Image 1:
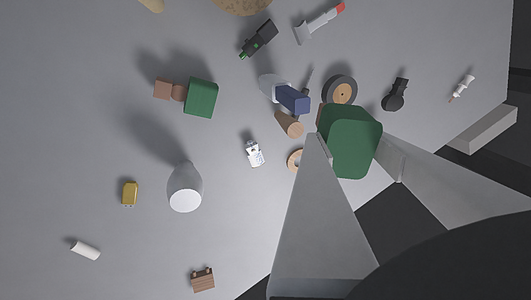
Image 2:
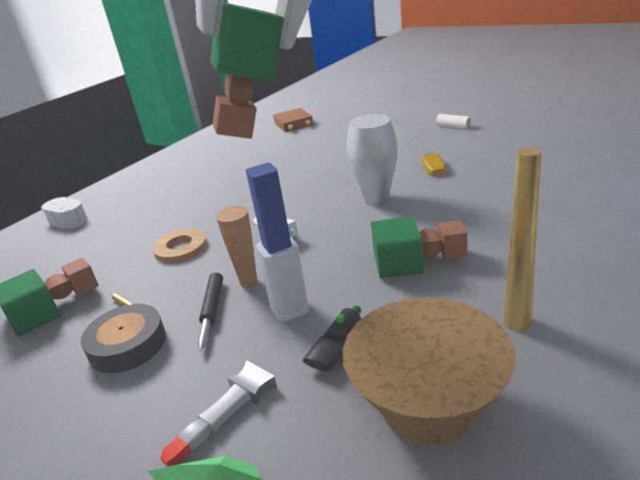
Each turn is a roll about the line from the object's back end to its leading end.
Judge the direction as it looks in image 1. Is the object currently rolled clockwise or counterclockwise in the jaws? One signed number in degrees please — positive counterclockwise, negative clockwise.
-8
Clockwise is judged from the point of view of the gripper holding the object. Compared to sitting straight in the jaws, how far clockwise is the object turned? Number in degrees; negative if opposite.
8
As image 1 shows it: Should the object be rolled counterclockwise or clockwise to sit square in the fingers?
counterclockwise
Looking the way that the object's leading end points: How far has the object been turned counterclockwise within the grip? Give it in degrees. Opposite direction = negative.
-8
